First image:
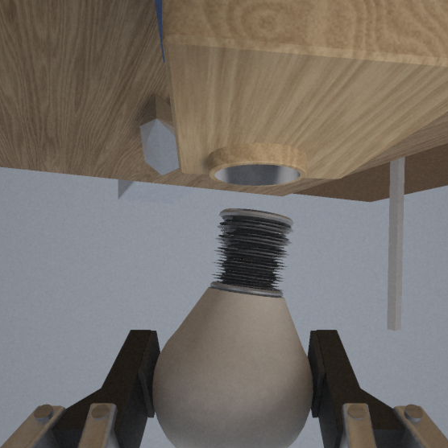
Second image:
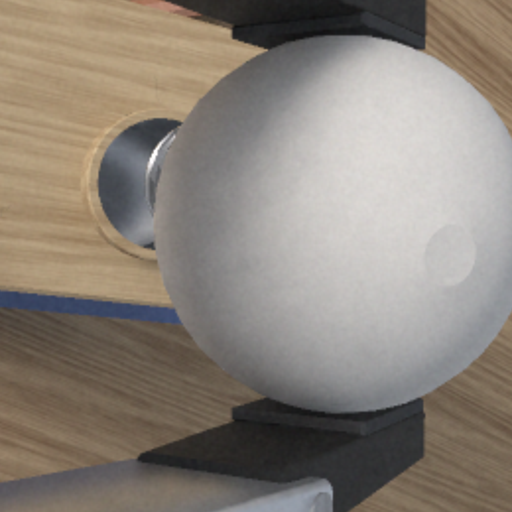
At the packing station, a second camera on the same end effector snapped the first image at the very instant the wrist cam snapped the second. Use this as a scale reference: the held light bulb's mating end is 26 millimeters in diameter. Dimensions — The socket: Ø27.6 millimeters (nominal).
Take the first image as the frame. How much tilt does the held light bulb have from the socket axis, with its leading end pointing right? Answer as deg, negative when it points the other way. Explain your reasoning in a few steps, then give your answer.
Leading end at (257, 216)
50 mm back along its center line: (236, 361)
If it were straight, that would be at (256, 362)
The difference has a component of 20.2 px left
At about 2.91 px/mm, that's 20.2 / 2.91 = 6.9 mm
Its back end leans asin(6.9 / 50) = 8° that way, so its leading end points right
So: 8
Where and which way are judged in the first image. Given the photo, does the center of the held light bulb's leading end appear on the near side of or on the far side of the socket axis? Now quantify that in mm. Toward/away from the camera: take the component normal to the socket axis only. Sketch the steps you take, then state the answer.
The first image: leading end at (257, 216), socket at (257, 176)
The second image: leading end at (205, 183), socket at (164, 184)
Let g be the gap along the axis, d the offset away from the first image's camera, and s the offset to the right in the first image
s ≈ -0.1 mm
In the first image it looks 12.9 mm out along the axis: 0.97 g + 0.24 d = 12.9
In the second image it looks 7.8 mm out along the axis: 0.32 g + 0.94 d + 0.1 s = 7.8
Solving: g = 12.3 mm, d = 4.1 mm
So: far side, 4.1 mm
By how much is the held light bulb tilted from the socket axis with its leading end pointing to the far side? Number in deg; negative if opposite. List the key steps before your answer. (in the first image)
If it were straight, the held light bulb would be seen about 82° from end-on
It's seen about 81° from end-on
Its back end leans 82 - 81 = 1° to the near side, so its leading end points to the far side
So: 1
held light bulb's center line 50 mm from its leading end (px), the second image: (319, 216)
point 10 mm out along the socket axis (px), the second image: (181, 183)
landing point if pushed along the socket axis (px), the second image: (183, 185)
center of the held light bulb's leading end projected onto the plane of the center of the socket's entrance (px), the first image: (257, 179)
